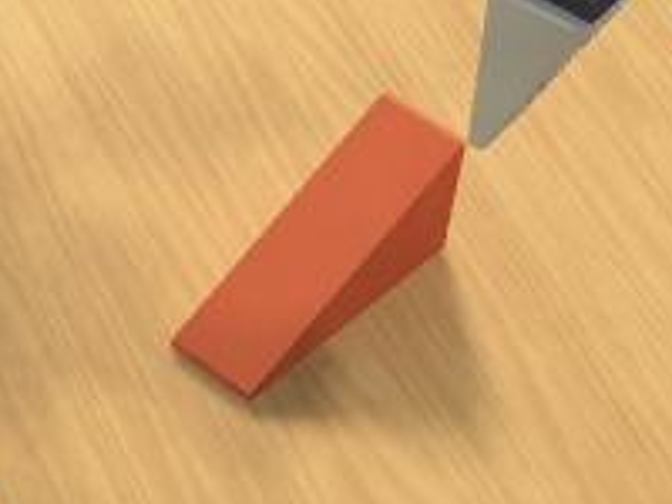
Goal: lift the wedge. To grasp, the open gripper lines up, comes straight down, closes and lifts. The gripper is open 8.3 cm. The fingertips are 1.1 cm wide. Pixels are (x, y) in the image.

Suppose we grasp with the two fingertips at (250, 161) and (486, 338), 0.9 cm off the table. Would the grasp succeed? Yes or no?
Yes
